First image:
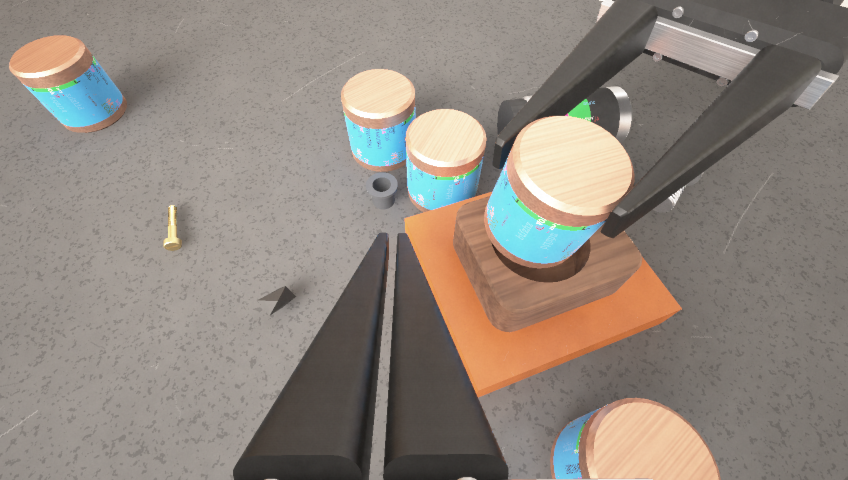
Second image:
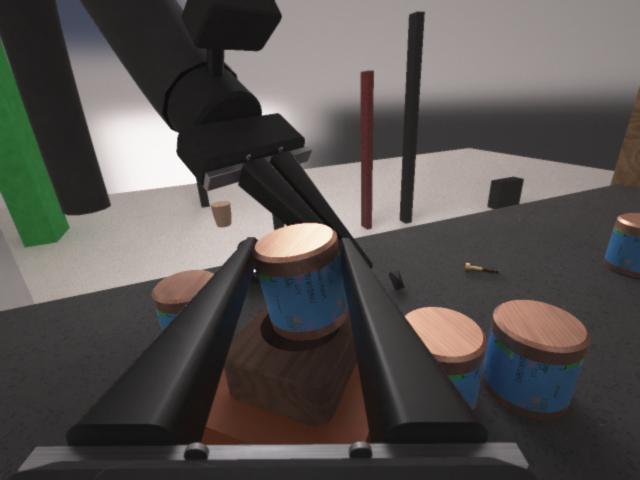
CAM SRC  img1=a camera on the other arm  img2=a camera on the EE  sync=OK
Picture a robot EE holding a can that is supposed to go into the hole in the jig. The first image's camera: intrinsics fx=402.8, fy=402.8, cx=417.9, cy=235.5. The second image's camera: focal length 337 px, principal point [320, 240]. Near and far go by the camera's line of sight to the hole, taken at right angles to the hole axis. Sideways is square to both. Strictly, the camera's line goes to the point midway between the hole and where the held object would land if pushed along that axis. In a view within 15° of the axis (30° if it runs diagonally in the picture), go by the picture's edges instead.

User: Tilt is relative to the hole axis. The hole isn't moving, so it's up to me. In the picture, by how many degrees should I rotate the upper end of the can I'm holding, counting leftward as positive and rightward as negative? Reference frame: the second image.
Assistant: -7°

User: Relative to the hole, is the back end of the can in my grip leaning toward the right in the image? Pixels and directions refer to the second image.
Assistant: No

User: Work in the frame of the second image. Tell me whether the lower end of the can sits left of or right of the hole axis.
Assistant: Right
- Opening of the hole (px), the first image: [539, 237]
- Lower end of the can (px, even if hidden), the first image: [530, 225]
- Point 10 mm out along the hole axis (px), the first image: [545, 226]
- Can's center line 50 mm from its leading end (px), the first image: [574, 160]
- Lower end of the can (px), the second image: [310, 316]
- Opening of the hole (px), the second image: [300, 323]
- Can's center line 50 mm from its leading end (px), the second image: [294, 240]
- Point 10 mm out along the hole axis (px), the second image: [299, 309]
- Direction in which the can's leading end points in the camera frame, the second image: [0.17, 0.90, 0.40]
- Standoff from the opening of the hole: 4 mm
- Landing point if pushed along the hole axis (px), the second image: [311, 322]
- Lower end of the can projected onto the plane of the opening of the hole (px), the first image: [528, 230]
